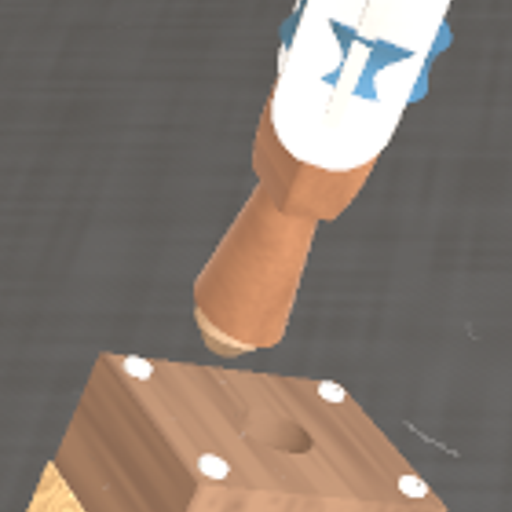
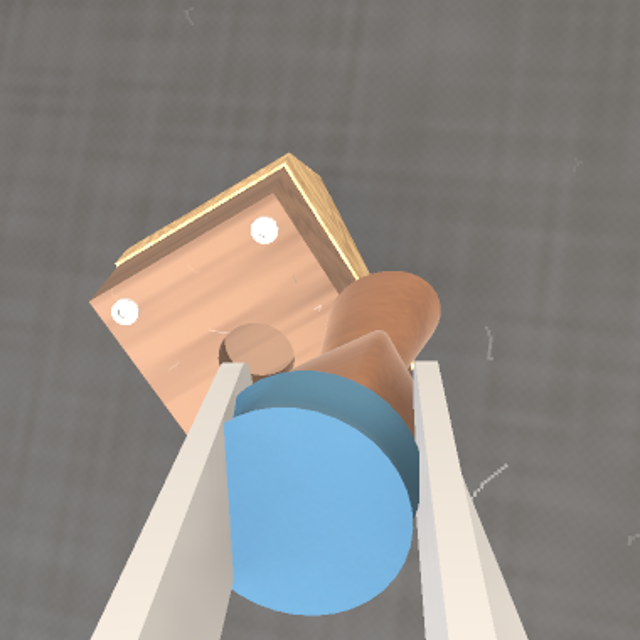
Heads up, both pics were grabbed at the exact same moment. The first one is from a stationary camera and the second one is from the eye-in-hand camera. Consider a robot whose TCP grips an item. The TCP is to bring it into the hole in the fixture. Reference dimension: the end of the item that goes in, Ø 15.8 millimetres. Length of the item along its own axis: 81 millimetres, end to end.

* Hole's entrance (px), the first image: x=274, y=430
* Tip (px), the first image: x=222, y=345
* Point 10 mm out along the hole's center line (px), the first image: x=294, y=385
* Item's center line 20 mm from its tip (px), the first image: x=258, y=265
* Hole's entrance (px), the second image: x=256, y=358
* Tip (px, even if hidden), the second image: x=390, y=302
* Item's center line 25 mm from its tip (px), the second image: x=369, y=348
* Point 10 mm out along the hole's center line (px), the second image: x=250, y=378
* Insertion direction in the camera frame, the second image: [-0.01, -0.31, 0.95]
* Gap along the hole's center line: 0.8 mm
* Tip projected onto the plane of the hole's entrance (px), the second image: x=390, y=300
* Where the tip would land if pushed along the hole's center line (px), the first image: x=220, y=348

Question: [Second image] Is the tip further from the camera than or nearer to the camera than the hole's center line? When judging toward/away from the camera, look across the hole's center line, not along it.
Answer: Nearer

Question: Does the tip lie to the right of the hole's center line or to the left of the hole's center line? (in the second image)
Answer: Right

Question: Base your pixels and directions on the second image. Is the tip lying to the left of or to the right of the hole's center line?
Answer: Right

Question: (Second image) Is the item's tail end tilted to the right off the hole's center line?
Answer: No

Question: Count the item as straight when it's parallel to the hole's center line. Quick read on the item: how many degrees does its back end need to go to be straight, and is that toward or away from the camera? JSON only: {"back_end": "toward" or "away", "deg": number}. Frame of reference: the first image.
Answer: {"back_end": "away", "deg": 10}

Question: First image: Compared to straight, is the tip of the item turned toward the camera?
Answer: No
